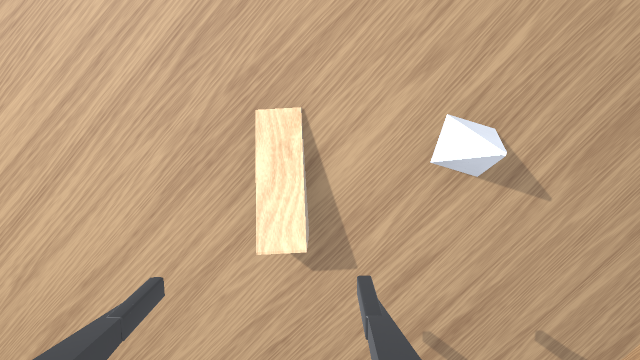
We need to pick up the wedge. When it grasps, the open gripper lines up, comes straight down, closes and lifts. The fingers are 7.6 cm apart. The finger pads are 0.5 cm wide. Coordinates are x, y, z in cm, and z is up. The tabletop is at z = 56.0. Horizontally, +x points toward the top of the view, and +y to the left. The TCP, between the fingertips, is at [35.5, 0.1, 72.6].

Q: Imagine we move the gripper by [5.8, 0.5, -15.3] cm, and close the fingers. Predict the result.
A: The fingers miss it, and close on air.

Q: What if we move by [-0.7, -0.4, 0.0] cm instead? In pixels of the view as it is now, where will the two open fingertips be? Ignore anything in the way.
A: [175, 302] and [365, 301]

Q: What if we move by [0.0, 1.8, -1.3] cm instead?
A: [135, 273] and [312, 272]

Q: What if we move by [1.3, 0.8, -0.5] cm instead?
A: [149, 251] and [336, 249]

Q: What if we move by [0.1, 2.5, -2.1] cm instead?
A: [128, 265] and [297, 263]
